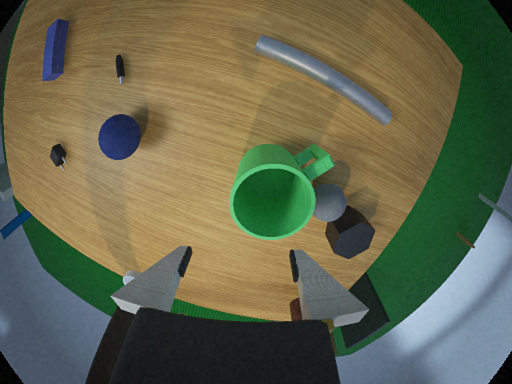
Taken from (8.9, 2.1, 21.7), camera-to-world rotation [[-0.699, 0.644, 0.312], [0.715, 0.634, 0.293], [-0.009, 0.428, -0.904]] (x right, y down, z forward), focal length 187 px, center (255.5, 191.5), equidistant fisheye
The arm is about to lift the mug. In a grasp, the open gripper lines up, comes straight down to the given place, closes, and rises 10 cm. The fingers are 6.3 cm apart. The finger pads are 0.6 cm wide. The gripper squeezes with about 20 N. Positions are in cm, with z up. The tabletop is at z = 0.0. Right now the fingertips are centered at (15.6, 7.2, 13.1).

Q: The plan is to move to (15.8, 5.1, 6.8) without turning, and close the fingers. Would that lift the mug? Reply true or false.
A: true

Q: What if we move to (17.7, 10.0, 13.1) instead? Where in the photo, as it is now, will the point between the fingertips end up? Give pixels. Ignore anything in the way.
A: (250, 284)

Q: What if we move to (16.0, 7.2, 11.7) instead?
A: (238, 241)

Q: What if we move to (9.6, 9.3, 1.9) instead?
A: (299, 160)

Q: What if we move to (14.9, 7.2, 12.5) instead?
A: (247, 240)

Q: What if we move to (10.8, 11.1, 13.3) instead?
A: (337, 243)

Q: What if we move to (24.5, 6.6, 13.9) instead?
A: (169, 300)

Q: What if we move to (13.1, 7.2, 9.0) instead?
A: (266, 197)

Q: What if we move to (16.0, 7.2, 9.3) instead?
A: (240, 222)
